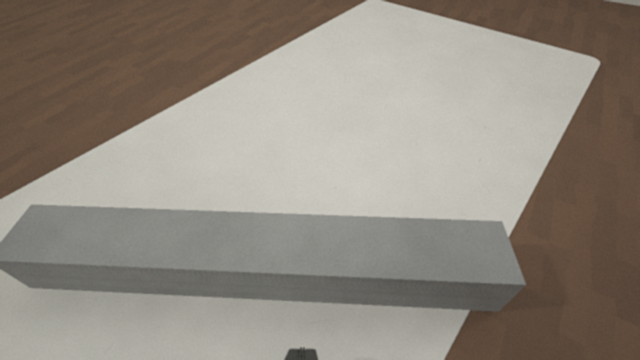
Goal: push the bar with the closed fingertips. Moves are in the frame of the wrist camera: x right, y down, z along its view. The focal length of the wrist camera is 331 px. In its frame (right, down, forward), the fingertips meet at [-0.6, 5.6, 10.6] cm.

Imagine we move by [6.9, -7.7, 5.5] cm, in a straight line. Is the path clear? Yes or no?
No
